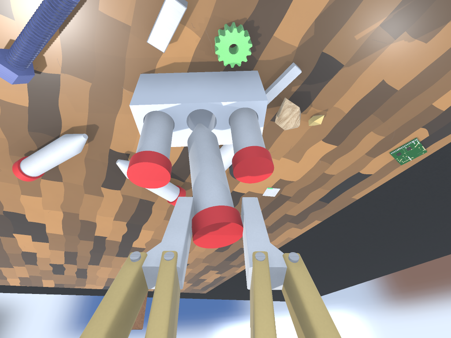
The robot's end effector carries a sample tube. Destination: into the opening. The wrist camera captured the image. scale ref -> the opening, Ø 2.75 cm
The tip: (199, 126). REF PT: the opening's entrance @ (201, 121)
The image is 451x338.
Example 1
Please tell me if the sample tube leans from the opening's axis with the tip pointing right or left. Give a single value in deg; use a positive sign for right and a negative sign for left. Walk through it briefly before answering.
Tip at (199, 126)
50 mm back along its center line: (206, 164)
If it were straight, that would be at (199, 167)
The difference has a component of 6.8 px right
At about 1.3 px/mm, that's 6.8 / 1.3 = 5.2 mm
Its back end leans asin(5.2 / 50) = 6° that way, so its tip points left
Answer: -6

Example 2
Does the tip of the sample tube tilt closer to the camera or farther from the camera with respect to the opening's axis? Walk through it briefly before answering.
Tip at (199, 126)
50 mm back along its center line: (206, 164)
If it were straight, that would be at (199, 167)
The difference has a component of 2.6 px closer to the camera
At about 0.86 px/mm, that's 2.6 / 0.86 = 3.0 mm
Its back end leans asin(3.0 / 50) = 3° that way, so its tip points farther from the camera
Answer: Farther

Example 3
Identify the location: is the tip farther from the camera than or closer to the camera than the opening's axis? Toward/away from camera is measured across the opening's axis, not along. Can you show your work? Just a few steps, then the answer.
Tip at (199, 126), opening at (201, 121)
Gap along the axis ≈ 1.9 mm
Pushed straight in, it lands at (199, 124)
Its miss has a component of 3.0 px farther from the camera
Scale that way ≈ 0.88 px/mm
Offset = 3.0 / 0.88 = 3.4 mm
Answer: Farther

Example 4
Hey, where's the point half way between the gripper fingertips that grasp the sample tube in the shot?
(217, 207)

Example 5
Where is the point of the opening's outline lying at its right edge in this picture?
(216, 122)

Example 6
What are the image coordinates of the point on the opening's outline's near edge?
(201, 109)

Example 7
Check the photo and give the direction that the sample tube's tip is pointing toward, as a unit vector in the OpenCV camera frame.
[-0.18, -0.71, 0.68]
